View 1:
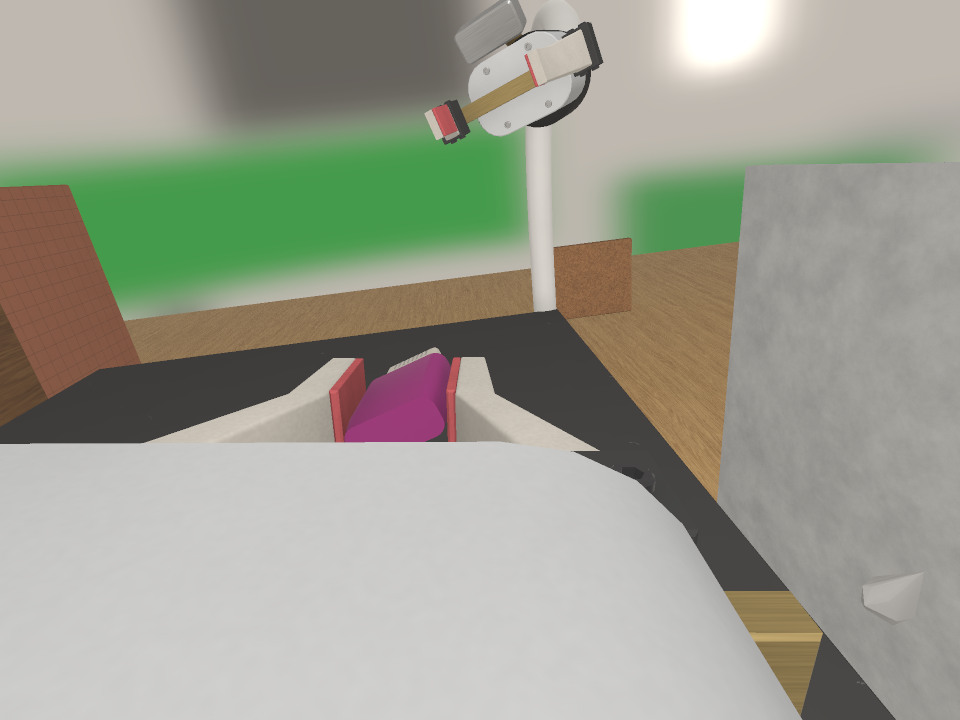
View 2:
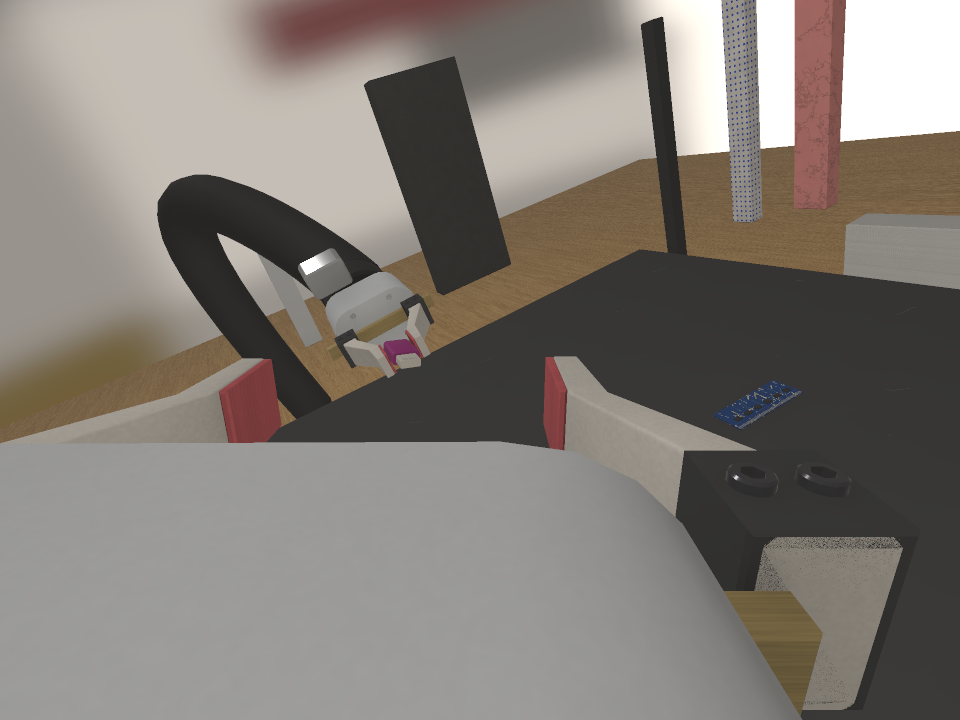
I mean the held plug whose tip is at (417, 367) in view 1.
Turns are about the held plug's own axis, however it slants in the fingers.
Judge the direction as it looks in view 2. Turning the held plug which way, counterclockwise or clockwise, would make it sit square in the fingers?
counterclockwise
